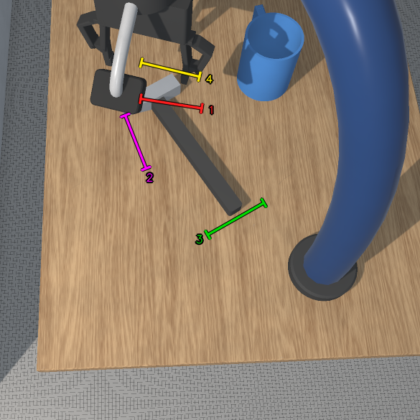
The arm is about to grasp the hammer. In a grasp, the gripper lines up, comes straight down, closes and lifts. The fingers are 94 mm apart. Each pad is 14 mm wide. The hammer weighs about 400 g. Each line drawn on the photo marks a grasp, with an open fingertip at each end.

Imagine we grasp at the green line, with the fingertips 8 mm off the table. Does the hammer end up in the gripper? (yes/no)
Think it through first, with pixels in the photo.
Open fingertips: (207, 234) and (263, 202)
Way in: clear.
Between the pads: nothing. They close 2 mm to the side of it.
Answer: no
